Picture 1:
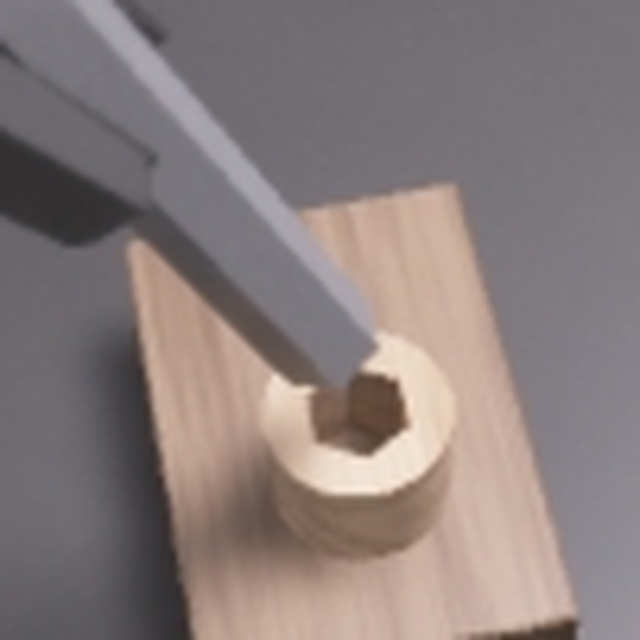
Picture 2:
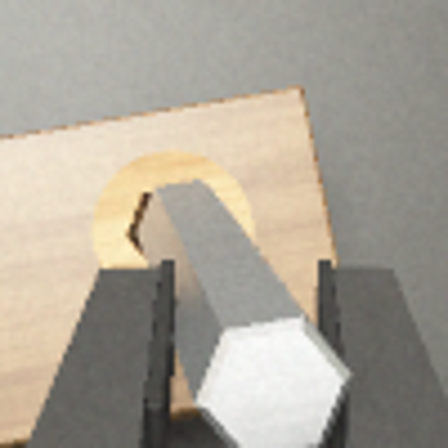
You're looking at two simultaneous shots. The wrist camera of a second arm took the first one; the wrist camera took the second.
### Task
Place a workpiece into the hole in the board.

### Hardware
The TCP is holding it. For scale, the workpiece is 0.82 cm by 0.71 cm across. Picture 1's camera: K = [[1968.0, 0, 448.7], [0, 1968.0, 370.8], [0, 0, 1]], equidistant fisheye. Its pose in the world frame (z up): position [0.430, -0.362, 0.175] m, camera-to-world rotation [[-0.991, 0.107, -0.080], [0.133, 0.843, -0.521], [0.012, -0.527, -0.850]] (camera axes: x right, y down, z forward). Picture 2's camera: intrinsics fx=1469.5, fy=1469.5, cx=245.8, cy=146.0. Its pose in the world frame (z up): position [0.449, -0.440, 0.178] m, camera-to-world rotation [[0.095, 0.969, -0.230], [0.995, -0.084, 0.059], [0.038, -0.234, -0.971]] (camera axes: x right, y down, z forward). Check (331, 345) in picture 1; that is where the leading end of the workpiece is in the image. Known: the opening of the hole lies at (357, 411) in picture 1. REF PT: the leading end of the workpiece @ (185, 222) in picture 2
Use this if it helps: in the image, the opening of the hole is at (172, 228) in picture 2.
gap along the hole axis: 11.3 mm
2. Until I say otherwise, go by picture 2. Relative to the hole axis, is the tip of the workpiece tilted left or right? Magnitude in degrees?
6° left
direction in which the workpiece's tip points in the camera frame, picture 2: [-0.13, -0.12, 0.98]
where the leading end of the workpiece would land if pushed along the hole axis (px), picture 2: (185, 245)
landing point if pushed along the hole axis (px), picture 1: (337, 425)
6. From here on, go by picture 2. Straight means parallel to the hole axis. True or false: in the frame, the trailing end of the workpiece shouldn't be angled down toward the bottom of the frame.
True
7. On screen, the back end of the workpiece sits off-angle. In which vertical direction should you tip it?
Up
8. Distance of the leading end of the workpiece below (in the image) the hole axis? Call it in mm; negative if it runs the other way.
1.6
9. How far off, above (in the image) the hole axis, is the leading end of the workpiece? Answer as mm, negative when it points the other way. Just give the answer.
-1.6
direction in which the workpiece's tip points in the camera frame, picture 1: [0.33, 0.40, 0.85]
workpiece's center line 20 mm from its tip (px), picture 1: (211, 216)
